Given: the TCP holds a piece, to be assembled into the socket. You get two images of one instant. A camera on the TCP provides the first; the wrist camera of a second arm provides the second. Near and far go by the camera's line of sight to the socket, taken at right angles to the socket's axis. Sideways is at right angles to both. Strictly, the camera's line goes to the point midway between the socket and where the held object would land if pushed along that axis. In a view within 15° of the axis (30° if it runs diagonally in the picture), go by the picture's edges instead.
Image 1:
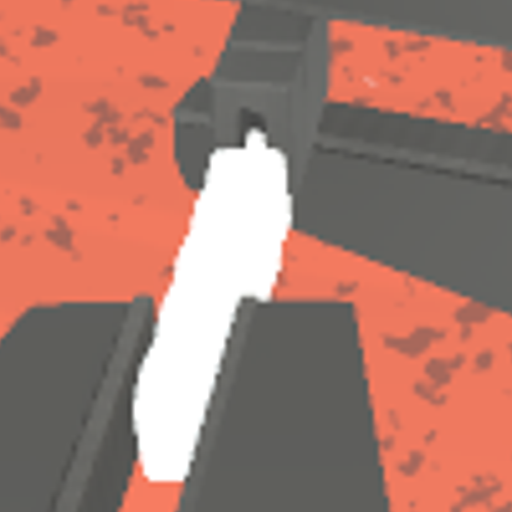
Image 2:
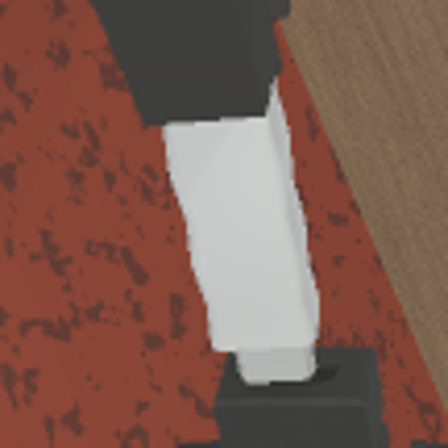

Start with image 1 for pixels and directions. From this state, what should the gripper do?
Twist the piece 4° clockwise, as seen from its rear end. Move the piece 1 mm left and 1 mm closer to the camera. Then guide it straight in.
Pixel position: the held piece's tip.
(260, 158)
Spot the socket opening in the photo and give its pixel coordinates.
(252, 145)
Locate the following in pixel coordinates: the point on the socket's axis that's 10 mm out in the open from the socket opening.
(229, 208)
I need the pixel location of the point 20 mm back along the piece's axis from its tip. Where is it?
(220, 294)
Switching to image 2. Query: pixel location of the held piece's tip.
(278, 376)
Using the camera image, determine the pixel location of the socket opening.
(294, 372)
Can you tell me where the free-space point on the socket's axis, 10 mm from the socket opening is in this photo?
(273, 261)
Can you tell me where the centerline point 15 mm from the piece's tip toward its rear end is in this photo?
(242, 207)
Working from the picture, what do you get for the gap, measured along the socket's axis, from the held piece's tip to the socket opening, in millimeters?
0
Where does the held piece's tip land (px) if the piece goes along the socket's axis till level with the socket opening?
(278, 378)
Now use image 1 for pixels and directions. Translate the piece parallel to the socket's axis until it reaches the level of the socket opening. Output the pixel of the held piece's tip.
(260, 157)
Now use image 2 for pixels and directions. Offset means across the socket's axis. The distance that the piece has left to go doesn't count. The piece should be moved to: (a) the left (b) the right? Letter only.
b
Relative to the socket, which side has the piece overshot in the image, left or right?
Left
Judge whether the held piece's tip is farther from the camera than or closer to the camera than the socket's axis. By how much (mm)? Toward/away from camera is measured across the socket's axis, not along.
0 mm
